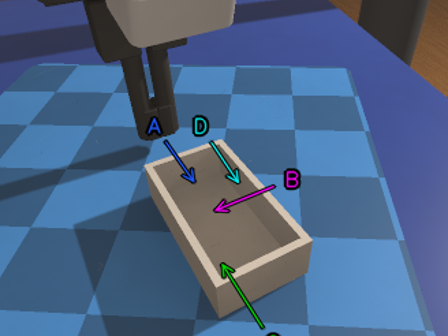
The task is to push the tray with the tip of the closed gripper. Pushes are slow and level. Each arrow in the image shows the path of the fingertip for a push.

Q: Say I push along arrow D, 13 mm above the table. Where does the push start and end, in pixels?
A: From (211, 142) to (238, 182)

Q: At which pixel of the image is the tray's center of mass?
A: (220, 219)

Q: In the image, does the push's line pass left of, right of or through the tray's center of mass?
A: Right of it

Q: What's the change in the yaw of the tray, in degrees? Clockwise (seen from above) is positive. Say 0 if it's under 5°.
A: 11
